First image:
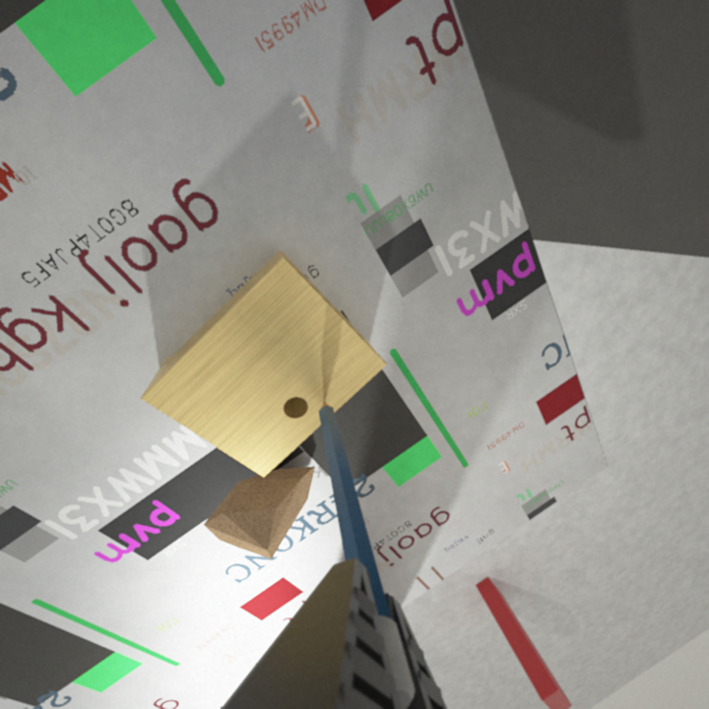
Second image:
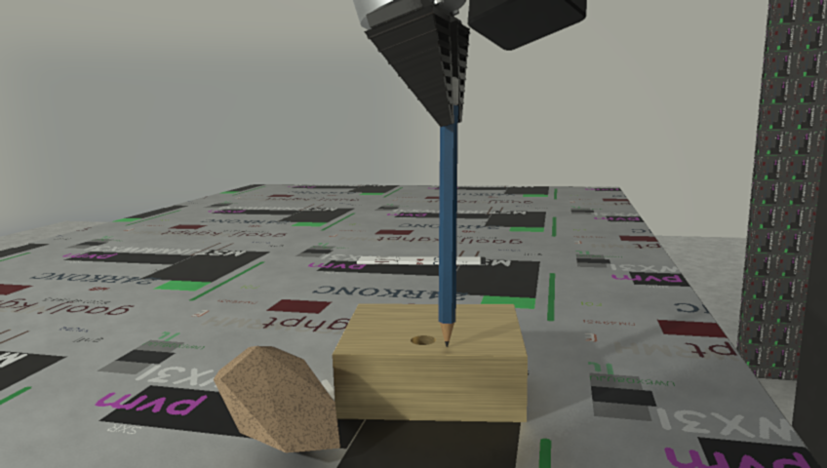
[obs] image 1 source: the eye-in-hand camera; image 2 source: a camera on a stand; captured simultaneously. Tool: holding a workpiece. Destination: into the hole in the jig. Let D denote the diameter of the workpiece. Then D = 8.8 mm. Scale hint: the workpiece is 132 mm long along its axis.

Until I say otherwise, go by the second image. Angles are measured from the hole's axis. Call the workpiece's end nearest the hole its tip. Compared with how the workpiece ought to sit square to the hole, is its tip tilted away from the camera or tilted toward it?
Toward it

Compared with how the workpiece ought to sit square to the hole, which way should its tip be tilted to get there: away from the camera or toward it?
Away from the camera

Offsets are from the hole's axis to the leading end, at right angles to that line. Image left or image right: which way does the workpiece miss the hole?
Image right

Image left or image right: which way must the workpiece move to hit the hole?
Image left

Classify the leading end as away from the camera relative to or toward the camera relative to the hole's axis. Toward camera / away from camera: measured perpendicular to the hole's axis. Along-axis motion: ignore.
Toward

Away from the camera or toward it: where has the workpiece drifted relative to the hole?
Toward it

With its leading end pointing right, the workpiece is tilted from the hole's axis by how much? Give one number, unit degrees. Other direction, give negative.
-1.3

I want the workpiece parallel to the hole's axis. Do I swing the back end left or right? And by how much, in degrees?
Left, 1.3°

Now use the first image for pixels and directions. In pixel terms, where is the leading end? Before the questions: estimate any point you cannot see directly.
x=324, y=402

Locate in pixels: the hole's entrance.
x=295, y=407

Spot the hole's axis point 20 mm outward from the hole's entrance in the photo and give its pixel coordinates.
x=299, y=428

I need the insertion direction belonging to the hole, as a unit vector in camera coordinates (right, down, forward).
[-0.24, -0.37, 0.90]

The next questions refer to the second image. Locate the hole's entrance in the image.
x=423, y=340

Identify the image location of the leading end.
x=446, y=346

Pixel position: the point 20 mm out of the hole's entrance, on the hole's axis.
x=422, y=303

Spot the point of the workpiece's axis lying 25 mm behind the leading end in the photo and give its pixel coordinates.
x=447, y=297

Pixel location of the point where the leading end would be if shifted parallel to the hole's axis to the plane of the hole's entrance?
x=446, y=347

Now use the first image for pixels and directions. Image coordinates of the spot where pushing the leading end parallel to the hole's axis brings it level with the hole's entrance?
x=324, y=402

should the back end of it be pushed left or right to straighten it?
right

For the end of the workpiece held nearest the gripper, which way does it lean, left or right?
left
